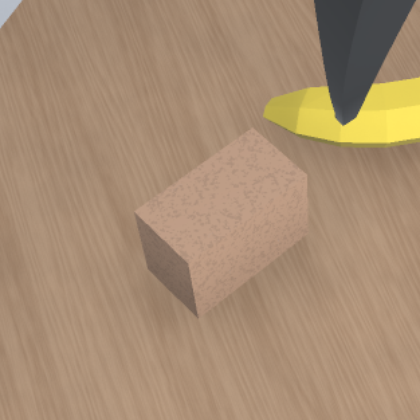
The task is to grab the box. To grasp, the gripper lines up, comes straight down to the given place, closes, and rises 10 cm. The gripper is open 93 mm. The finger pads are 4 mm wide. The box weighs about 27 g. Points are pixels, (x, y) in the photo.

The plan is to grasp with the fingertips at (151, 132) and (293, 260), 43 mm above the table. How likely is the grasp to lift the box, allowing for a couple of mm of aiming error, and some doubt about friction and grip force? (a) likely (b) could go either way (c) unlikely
b
